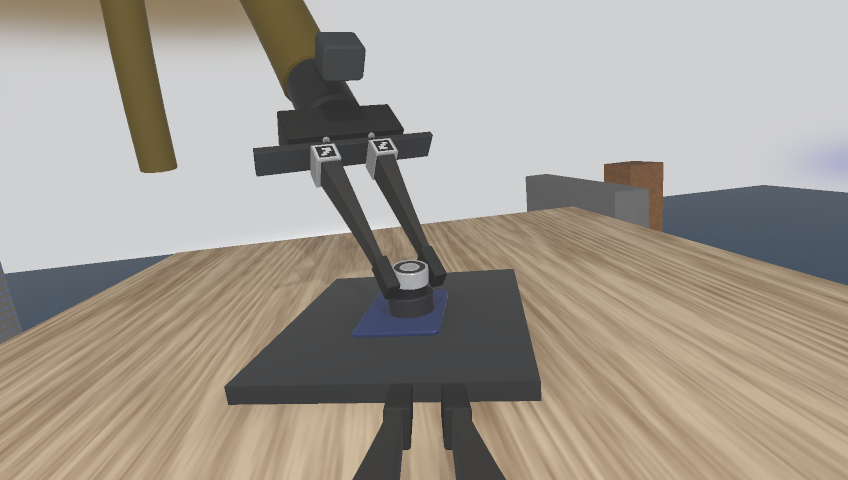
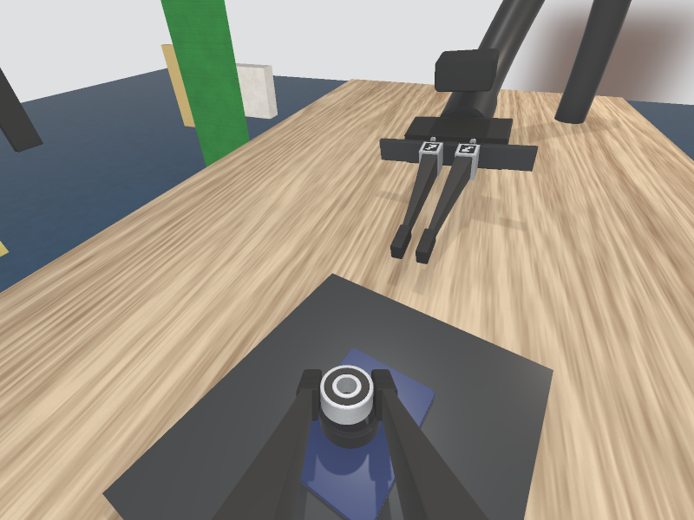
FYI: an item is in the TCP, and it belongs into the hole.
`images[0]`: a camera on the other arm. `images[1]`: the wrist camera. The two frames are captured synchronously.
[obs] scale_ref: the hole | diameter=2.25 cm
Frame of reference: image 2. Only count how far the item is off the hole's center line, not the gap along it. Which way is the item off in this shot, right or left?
It's off to the left.

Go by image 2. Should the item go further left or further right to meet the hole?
right

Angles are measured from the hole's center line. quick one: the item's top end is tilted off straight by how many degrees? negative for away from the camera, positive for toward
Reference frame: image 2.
-8.5°

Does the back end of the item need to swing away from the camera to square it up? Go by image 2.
No

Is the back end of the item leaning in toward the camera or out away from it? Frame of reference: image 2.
away

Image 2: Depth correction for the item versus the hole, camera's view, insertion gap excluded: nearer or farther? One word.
farther

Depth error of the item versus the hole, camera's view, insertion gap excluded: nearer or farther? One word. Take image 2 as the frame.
nearer
